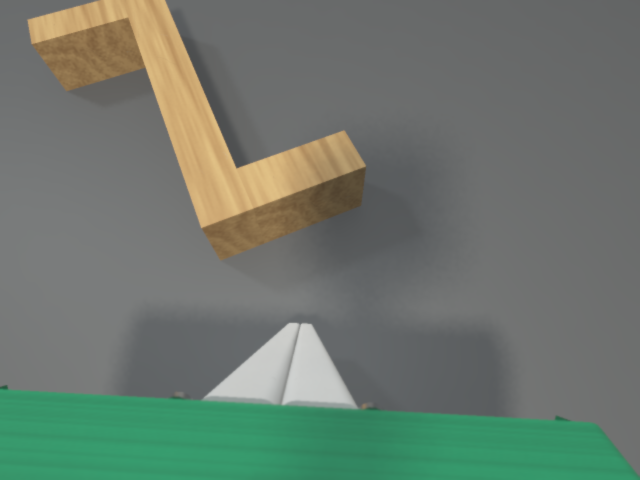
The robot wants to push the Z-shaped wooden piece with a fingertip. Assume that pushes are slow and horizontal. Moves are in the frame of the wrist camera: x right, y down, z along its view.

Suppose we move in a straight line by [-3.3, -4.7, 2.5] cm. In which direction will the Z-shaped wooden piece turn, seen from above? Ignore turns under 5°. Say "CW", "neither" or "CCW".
neither

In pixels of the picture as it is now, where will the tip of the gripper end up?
[213, 199]
